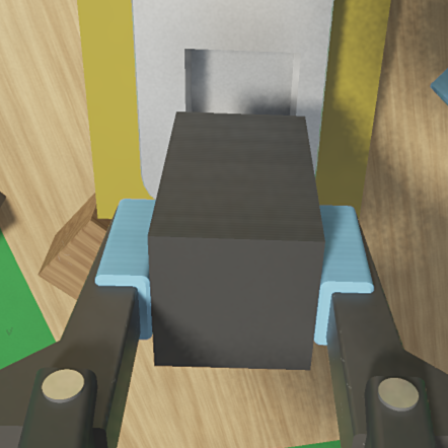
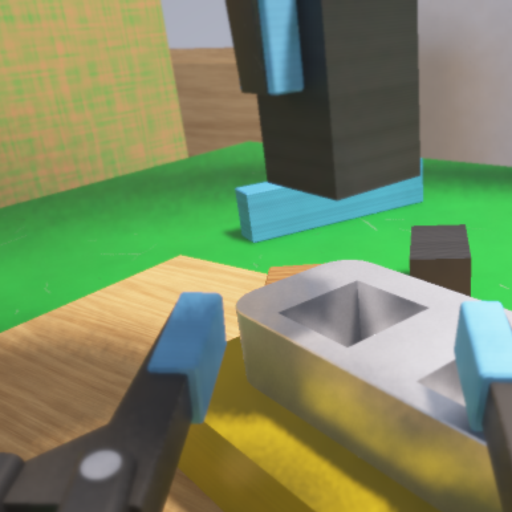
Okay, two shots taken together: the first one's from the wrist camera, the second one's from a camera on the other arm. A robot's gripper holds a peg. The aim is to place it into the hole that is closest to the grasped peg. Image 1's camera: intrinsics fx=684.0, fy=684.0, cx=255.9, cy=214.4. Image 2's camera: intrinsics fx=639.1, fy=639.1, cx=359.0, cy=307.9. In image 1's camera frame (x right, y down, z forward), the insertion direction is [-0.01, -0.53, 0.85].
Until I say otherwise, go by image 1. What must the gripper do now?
It's lined up and straight, so push it straight in.
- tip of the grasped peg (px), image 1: (239, 170)
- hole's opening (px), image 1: (241, 105)
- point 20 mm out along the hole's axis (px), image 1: (239, 142)
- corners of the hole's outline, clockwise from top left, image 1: (184, 48), (301, 53), (292, 156), (185, 152)
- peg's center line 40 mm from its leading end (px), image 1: (234, 299)
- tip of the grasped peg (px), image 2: (343, 179)
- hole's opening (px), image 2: (353, 310)
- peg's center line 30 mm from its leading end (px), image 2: (333, 33)
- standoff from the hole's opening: 32.6 mm
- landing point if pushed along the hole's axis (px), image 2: (352, 310)
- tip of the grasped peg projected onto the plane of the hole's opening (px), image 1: (241, 105)
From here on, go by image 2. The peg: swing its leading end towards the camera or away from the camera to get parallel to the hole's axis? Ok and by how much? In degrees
0 degrees
